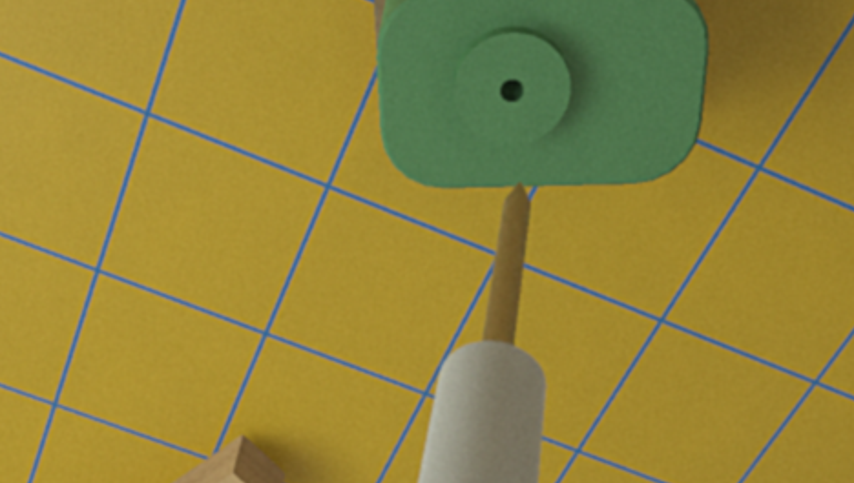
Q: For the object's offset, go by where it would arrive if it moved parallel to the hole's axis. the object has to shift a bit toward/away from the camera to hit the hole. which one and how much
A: away, 3.2 mm
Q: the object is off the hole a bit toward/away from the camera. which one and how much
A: toward, 3.2 mm
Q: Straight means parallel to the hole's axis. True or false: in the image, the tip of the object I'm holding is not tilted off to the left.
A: True
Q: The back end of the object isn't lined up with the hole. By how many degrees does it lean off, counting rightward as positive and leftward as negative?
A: -7°
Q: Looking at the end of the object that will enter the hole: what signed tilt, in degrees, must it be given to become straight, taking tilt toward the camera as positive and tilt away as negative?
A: -6°
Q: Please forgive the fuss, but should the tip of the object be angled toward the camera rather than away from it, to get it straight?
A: No
